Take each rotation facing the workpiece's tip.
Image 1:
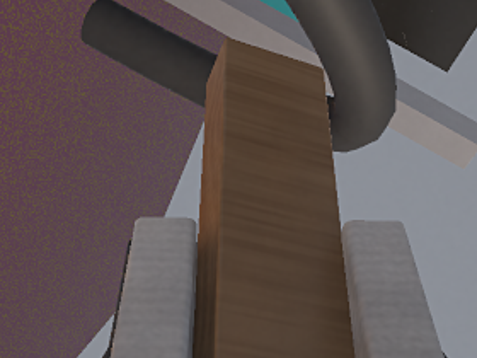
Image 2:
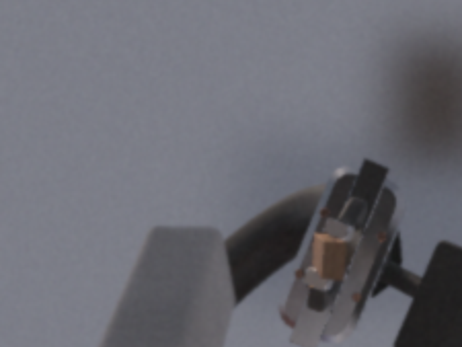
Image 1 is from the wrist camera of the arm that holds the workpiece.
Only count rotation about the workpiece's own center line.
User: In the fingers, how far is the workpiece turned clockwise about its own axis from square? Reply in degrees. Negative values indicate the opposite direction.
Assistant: -19.0
